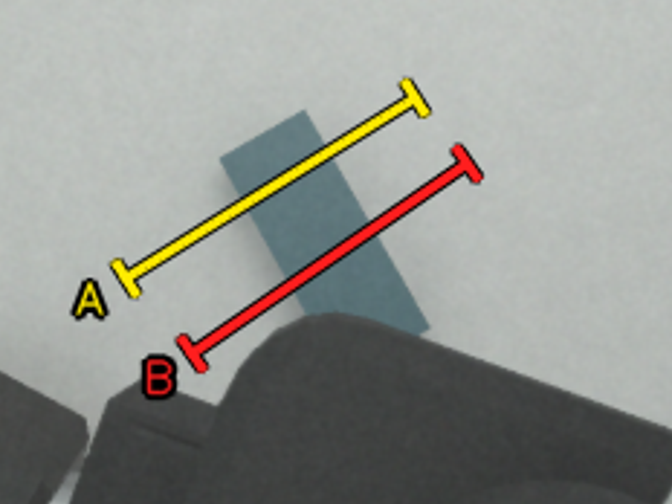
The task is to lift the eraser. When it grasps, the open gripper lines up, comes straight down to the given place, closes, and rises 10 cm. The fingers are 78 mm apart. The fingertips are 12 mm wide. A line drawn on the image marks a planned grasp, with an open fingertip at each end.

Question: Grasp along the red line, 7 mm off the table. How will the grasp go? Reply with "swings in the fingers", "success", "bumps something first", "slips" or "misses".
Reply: success
